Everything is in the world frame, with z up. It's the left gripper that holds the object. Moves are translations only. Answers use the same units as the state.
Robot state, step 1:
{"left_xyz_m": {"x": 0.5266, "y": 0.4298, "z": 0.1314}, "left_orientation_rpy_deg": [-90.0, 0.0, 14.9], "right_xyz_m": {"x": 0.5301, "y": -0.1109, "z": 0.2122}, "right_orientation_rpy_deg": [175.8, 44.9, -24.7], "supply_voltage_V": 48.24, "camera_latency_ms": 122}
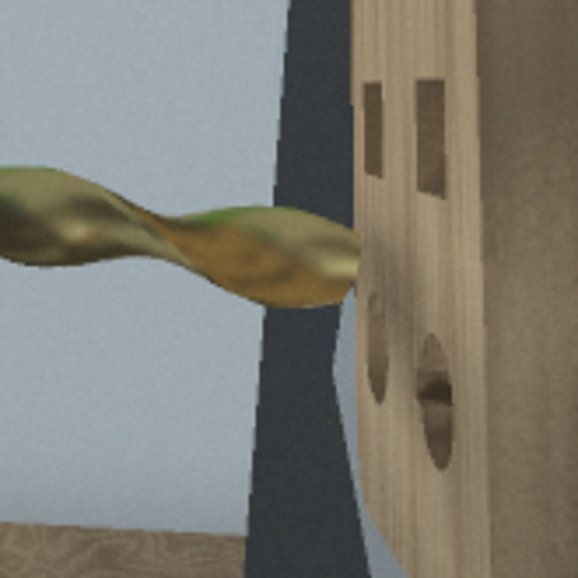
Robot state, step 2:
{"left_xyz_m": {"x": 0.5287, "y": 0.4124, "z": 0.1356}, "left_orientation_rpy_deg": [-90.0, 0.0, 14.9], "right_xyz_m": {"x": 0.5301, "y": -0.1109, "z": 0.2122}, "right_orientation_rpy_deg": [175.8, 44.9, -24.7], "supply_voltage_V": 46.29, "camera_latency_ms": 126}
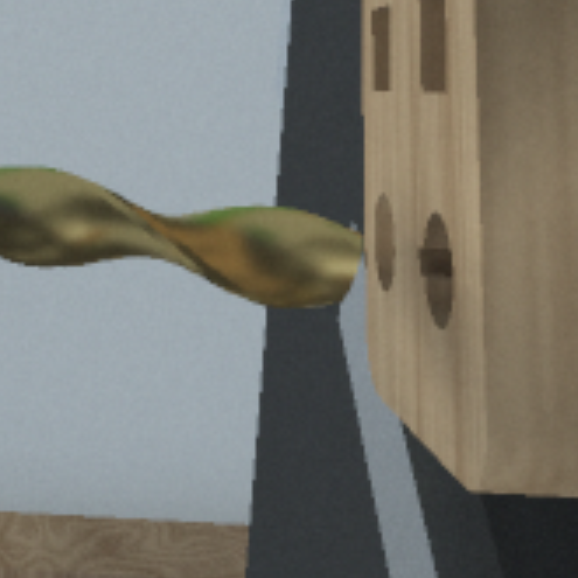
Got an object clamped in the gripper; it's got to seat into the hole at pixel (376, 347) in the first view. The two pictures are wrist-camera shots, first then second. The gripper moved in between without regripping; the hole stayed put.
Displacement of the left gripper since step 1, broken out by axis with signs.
{"x": 0.0021, "y": -0.0174, "z": 0.0042}
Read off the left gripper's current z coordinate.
0.1356
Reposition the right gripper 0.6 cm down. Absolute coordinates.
{"x": 0.5301, "y": -0.1109, "z": 0.2062}
